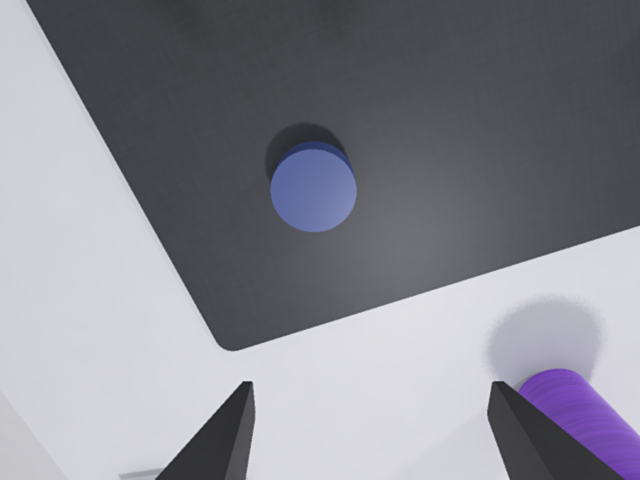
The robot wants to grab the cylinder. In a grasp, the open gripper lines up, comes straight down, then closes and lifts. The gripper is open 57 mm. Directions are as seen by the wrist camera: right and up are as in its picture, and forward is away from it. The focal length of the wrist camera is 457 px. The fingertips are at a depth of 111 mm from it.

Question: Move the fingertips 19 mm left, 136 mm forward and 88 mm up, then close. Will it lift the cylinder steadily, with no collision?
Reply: No
